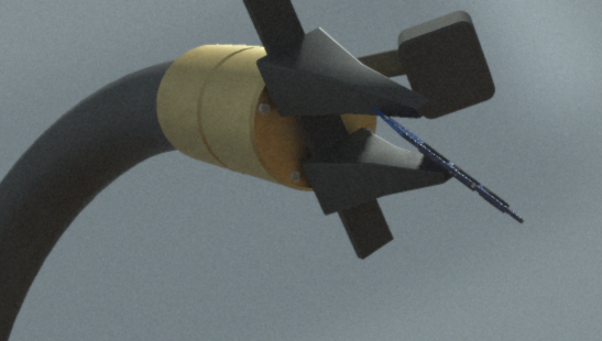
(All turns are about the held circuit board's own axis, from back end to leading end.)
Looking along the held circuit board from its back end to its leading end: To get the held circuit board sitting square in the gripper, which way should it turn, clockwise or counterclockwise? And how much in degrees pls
counterclockwise, 30 deg
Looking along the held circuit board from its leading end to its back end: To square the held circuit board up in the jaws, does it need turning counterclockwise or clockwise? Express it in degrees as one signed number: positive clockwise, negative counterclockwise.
30
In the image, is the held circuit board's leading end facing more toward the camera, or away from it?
toward
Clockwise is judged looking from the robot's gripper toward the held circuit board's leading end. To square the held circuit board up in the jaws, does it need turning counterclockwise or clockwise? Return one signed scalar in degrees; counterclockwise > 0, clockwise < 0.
30
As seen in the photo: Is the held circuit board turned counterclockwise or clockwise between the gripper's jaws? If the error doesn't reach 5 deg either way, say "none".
counterclockwise
